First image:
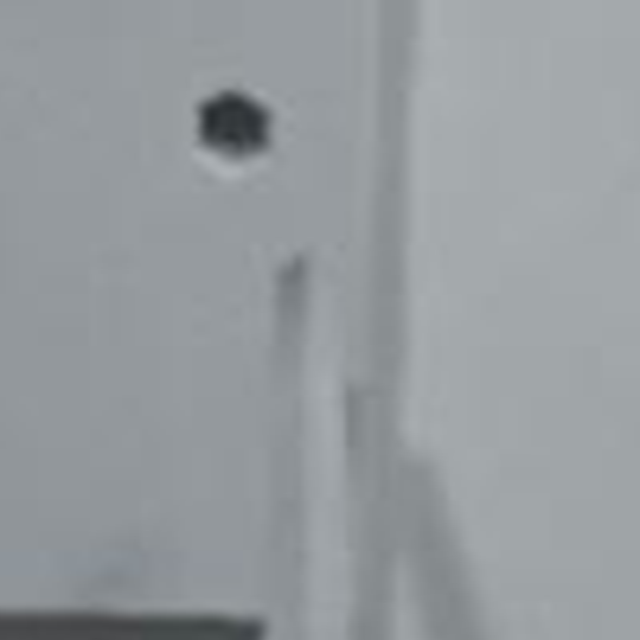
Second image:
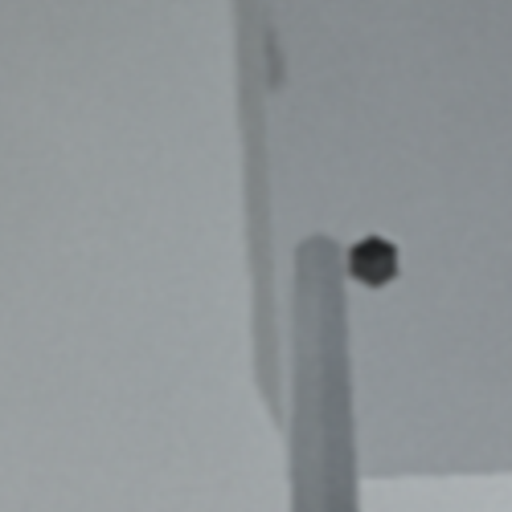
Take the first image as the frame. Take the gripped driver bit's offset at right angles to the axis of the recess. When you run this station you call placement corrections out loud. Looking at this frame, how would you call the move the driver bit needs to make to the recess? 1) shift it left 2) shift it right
1
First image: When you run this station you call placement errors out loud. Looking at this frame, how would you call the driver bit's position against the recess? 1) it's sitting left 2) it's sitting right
2
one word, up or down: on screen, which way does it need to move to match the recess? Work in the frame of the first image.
up
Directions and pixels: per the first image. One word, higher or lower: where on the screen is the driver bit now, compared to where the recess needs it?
lower
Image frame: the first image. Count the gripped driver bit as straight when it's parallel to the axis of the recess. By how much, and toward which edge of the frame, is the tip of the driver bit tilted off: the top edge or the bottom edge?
4° toward the top edge
